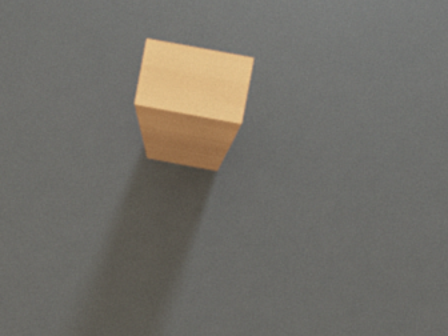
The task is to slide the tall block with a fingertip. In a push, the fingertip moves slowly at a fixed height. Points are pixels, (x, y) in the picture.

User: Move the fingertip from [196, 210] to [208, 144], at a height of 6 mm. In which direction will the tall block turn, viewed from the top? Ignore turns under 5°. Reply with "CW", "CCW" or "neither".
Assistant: CCW

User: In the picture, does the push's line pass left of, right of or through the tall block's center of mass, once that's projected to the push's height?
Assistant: Right of it

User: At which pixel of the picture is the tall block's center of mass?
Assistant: [189, 118]

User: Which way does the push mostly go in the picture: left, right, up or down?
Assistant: up
